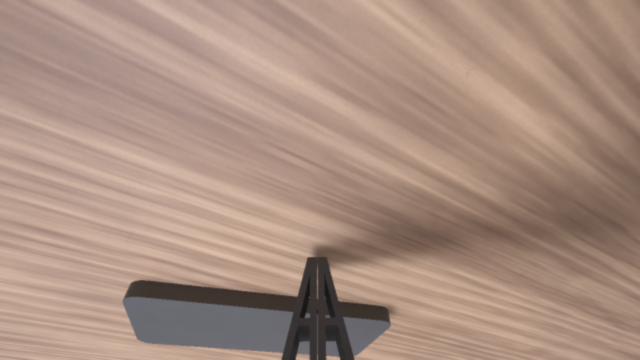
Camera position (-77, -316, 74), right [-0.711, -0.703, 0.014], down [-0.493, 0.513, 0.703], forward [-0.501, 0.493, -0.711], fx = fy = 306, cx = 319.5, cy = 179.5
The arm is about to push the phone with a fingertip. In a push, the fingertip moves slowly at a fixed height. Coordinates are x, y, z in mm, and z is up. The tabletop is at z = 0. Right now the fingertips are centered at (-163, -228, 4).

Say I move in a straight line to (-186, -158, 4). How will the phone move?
It slides along with almost no turn.

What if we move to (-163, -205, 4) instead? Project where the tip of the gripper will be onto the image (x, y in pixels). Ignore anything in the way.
(284, 284)

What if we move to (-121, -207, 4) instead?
(207, 249)
